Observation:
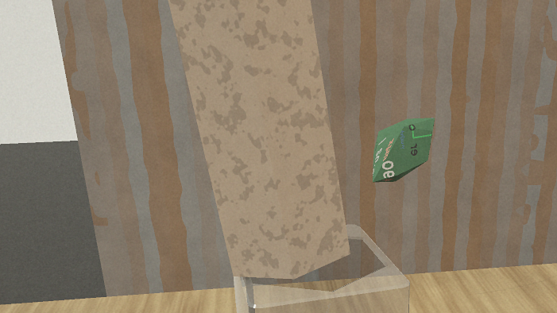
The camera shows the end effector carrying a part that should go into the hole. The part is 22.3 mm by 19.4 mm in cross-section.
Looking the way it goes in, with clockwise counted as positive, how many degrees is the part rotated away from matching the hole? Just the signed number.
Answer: +8

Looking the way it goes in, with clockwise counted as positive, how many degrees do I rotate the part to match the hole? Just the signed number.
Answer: -8

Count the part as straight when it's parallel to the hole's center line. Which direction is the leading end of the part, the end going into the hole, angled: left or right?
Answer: right

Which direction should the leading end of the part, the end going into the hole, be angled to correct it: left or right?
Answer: left

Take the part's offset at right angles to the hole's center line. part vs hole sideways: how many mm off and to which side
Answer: 3.7 mm, left

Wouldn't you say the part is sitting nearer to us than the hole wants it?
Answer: Yes
